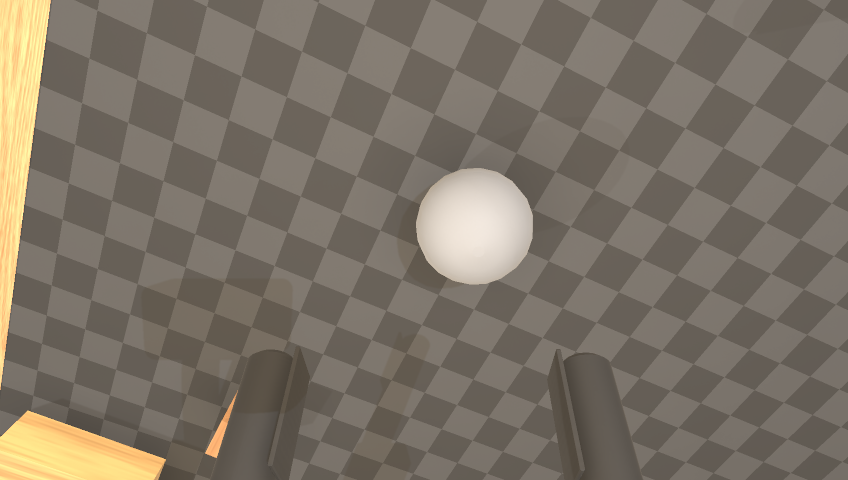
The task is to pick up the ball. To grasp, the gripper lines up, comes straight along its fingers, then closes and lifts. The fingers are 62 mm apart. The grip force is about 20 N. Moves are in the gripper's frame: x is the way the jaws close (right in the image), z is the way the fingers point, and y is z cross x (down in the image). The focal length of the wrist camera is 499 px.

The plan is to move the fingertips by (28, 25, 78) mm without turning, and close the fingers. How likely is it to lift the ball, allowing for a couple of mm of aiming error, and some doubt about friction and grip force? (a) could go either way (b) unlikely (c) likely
b

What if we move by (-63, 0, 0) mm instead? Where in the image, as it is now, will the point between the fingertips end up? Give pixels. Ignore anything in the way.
(179, 360)
